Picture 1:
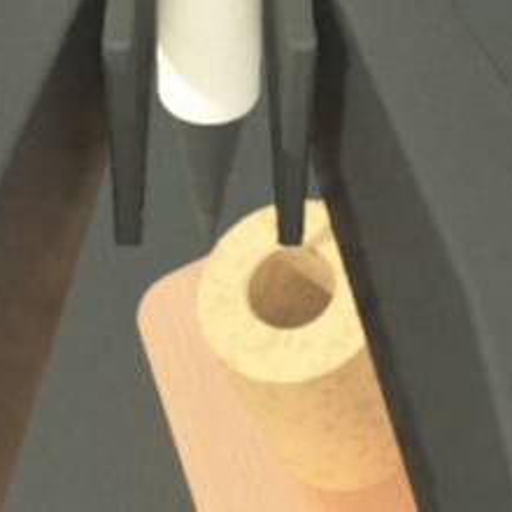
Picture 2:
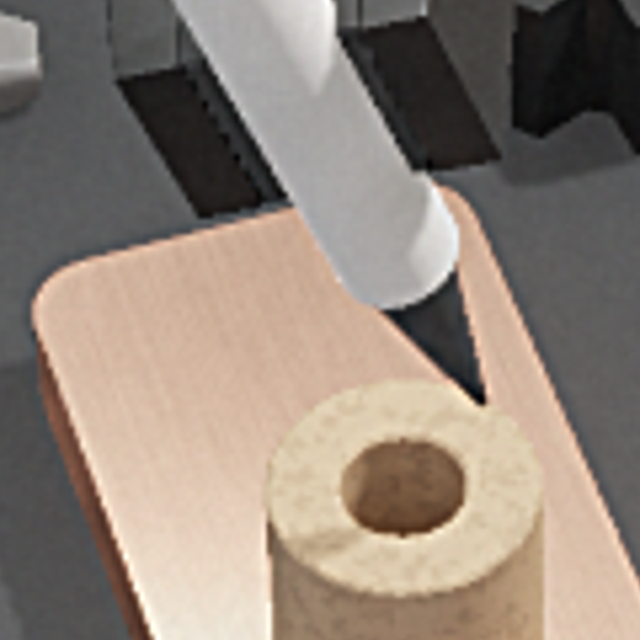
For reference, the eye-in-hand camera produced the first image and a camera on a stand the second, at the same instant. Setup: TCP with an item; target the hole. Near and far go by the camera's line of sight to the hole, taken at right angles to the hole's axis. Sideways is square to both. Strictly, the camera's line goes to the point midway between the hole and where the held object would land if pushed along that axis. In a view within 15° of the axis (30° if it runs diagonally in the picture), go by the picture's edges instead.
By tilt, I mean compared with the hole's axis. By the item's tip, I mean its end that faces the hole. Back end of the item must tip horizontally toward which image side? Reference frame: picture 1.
Left

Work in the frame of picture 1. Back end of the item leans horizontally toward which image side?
Right

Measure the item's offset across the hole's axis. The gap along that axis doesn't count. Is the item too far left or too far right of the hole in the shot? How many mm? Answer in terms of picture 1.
Left, 6.9 mm

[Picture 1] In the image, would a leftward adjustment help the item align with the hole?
No

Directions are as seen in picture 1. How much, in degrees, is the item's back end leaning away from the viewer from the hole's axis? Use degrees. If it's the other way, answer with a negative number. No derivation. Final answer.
1.1

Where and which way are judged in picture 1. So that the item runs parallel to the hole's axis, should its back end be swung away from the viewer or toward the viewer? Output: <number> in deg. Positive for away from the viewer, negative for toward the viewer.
-1.1

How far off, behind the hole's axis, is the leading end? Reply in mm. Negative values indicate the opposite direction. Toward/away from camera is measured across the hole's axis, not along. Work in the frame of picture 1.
3.0

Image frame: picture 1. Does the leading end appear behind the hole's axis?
Yes

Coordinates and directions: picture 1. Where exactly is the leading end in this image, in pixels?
(209, 240)

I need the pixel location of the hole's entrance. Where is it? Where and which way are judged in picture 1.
(290, 284)

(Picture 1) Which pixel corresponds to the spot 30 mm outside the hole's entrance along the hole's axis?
(228, 149)

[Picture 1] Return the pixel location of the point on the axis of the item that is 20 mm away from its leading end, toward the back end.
(209, 125)

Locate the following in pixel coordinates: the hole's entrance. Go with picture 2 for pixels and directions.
(403, 484)

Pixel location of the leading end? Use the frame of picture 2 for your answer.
(482, 402)

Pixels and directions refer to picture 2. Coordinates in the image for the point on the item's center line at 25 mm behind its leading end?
(400, 258)

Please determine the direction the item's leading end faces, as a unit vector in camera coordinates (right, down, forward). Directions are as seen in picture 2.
[0.33, 0.50, 0.80]

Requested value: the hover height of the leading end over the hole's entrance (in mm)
12.5

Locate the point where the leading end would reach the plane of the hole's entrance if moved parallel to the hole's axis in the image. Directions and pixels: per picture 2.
(483, 487)

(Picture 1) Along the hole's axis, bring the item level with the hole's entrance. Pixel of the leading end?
(236, 291)
